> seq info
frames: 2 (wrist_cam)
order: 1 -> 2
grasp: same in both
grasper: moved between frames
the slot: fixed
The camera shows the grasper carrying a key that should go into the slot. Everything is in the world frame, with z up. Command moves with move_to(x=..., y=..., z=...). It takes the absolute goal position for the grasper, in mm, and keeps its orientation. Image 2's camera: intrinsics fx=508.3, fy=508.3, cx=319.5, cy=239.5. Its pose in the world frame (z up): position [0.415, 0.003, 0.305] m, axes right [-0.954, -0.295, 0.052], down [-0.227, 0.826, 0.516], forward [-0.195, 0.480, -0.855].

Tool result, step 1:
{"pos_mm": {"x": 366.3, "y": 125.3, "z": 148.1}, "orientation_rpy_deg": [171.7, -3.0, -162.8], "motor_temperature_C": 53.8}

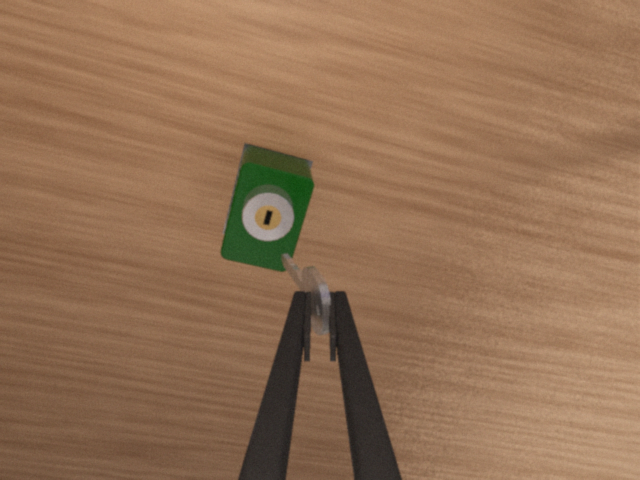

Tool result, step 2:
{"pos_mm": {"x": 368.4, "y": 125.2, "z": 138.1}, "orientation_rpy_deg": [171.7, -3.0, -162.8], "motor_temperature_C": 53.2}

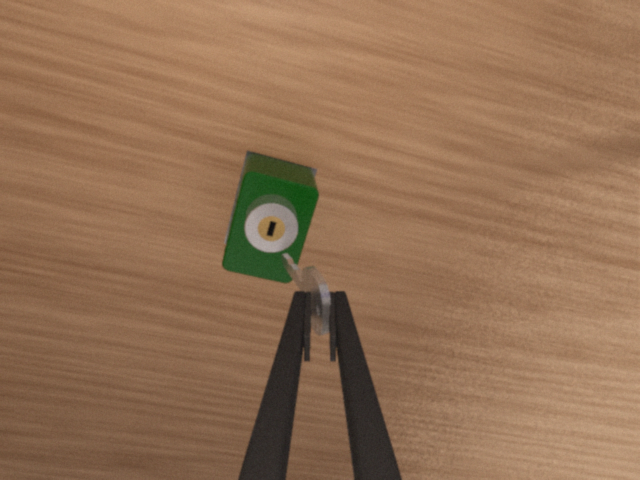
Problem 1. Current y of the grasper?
125.2
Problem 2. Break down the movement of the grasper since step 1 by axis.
{"x": 2.1, "y": -0.1, "z": -10.0}
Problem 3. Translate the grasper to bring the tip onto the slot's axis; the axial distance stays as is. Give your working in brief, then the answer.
Now at {"x": 368.4, "y": 125.2, "z": 138.1}
Move by {"x": 9.1, "y": -11.2, "z": -1.4}
x: 368.4 + 9.1 = 377.5
y: 125.2 - 11.2 = 114.0
z: 138.1 - 1.4 = 136.7
So: move_to(x=377.5, y=114.0, z=136.7)
